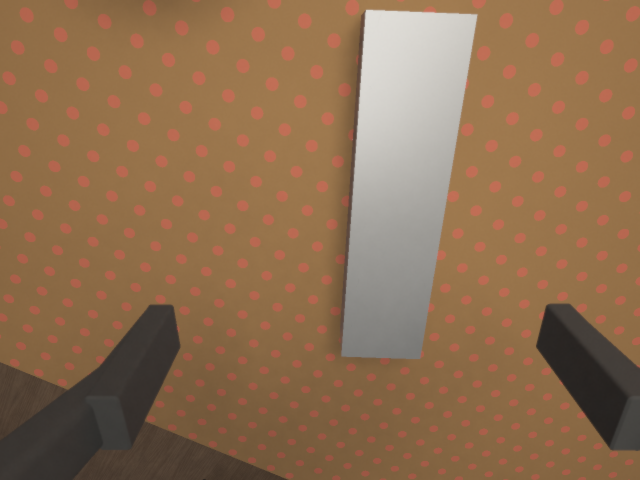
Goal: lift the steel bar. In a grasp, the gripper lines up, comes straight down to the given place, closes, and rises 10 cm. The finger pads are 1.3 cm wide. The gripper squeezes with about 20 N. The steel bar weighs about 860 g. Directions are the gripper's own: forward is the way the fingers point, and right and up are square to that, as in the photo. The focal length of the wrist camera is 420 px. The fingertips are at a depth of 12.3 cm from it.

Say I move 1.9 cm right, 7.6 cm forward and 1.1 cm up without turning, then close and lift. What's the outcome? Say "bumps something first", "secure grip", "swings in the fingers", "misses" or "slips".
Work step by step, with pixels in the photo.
Open fingertips: (270, 205) and (507, 204)
Their height above the table: 0.3 cm
Way in: clear.
The fingers overlap it by 1.7 cm from their tips.
Width at the pads: 3.8 cm
Once gripped, the pads press on it head-on.
Weight: about 860 g
Center of mass: (394, 206), 0.2 cm horizontally from the middle of where it's gripped
The pads can hold that.
Answer: secure grip

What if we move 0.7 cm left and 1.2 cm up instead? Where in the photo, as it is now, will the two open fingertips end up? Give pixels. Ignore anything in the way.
(145, 290) and (522, 289)

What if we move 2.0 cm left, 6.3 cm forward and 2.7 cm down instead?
(186, 294) and (418, 293)

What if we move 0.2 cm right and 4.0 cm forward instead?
(217, 264) and (496, 263)

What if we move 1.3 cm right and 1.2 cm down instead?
(225, 358) and (574, 358)

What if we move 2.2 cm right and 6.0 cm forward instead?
(273, 242) and (525, 242)

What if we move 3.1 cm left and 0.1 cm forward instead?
(74, 324) and (432, 324)
